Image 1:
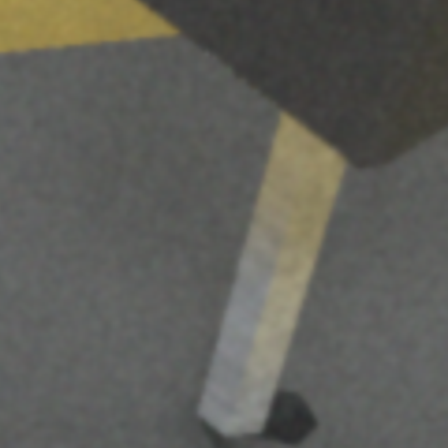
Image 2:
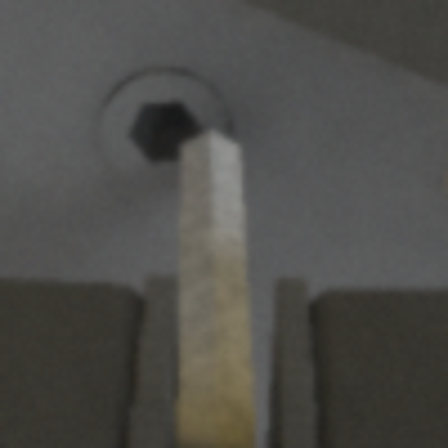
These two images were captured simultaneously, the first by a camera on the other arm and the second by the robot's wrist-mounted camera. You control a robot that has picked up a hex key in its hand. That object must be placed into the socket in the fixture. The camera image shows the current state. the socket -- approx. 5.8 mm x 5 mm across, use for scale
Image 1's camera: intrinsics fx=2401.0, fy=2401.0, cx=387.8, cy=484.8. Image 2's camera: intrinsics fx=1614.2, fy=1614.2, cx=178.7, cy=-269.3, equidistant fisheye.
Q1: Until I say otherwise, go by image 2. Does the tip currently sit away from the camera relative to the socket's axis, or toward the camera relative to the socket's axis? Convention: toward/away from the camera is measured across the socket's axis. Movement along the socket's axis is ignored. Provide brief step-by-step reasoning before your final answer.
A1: Image 2: tip at (210, 158), socket at (165, 132)
Image 1: tip at (232, 412), socket at (277, 415)
Let g be the gap along the axis, d the offset away from image 2's camera, and s the offset to the right in image 2
s ≈ 3.5 mm
In image 2 it looks 1.5 mm out along the axis: 0.45 g + 0.89 d - 0.03 s = 1.5
In image 1 it looks -0.8 mm out along the axis: 0.72 g + 0.36 d - 0.59 s = -0.8
Solving: g = 1.1 mm, d = 1.2 mm
Final answer: away
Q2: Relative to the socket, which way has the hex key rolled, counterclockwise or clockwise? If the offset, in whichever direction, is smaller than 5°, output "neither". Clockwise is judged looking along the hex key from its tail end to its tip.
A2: counterclockwise
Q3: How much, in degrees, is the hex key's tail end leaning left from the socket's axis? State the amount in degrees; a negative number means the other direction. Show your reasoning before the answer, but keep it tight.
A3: Tip at (210, 158)
30 mm back along its center line: (214, 388)
If it were straight, that would be at (194, 389)
The difference has a component of 19.3 px right
At about 17.26 px/mm, that's 19.3 / 17.26 = 1.1 mm
Its tail end leans asin(1.1 / 30) = 2° that way, so its tip points left
Final answer: -2
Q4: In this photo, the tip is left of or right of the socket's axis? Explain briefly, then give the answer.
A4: Tip at (210, 158), socket at (165, 132)
Gap along the axis ≈ 1.2 mm
Pushed straight in, it lands at (210, 151)
Its miss has a component of 46.6 px right
Scale that way ≈ 13.31 px/mm
Offset = 46.6 / 13.31 = 3.5 mm
Final answer: right
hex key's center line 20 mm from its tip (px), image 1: (298, 190)
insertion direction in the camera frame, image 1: [-0.26, 0.66, 0.70]
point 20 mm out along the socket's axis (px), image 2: (148, 269)
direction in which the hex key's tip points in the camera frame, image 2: [0.01, -0.21, 0.98]
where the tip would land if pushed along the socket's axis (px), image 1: (228, 424)
